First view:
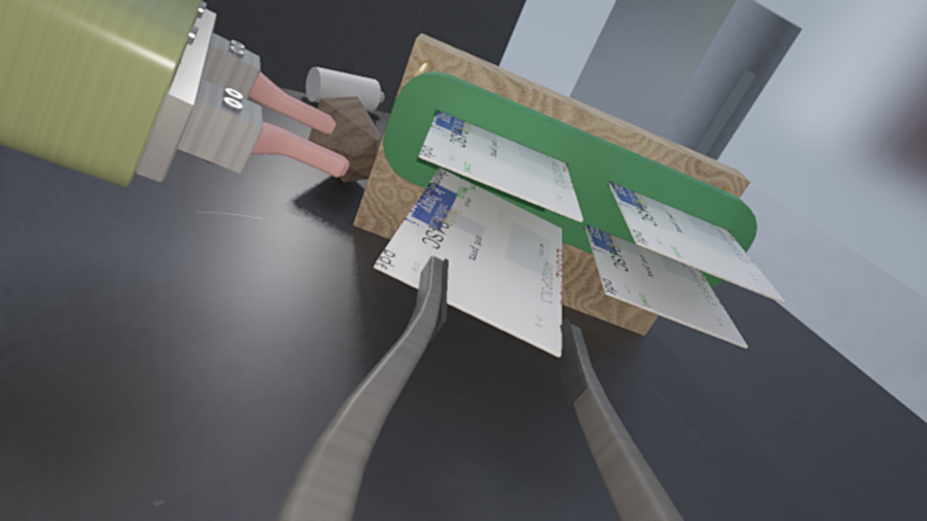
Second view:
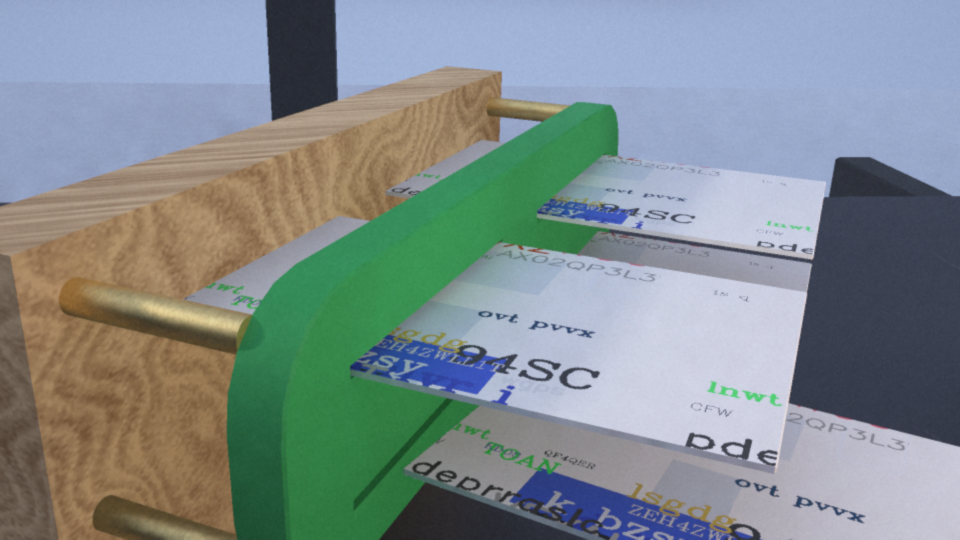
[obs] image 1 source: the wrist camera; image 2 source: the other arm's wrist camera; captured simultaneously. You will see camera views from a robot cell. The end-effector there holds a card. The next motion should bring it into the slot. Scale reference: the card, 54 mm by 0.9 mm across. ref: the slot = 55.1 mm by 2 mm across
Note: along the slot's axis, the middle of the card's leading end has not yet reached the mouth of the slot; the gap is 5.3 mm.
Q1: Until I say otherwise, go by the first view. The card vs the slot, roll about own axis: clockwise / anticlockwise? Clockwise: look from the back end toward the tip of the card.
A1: clockwise

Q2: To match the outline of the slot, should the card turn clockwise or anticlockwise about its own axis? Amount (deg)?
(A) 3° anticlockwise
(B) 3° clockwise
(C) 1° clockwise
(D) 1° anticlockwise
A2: A

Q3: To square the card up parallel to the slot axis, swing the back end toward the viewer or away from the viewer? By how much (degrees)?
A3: away, 2°

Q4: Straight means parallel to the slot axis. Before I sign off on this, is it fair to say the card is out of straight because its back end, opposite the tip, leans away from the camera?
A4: No

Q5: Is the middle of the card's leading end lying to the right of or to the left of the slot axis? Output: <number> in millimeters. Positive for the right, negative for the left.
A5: 8

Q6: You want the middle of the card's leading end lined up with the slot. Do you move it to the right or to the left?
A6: left

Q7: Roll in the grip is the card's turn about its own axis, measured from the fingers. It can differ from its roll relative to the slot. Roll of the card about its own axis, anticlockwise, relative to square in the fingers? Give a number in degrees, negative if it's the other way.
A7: 6

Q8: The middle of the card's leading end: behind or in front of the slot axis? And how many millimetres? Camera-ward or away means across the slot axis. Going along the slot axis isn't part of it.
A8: behind, 3 mm

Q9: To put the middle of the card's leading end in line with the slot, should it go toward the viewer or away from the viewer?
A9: toward
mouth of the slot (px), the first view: [481, 185]
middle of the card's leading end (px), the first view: [500, 199]
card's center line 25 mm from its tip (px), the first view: [493, 223]
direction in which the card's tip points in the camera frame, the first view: [0.16, -0.44, 0.89]
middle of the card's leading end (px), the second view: [489, 398]
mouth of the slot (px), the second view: [440, 413]
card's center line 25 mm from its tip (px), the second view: [631, 440]
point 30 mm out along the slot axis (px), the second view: [622, 456]
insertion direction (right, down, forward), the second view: [-0.92, -0.16, 0.35]
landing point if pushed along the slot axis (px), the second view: [460, 392]
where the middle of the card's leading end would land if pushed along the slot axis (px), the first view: [500, 194]

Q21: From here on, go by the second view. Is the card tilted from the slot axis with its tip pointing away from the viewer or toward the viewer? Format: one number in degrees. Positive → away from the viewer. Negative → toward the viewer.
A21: 5

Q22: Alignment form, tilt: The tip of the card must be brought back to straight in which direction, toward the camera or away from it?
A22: The tip must be brought back 5° toward the camera.

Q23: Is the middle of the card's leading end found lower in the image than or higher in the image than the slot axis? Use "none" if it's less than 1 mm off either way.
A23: higher
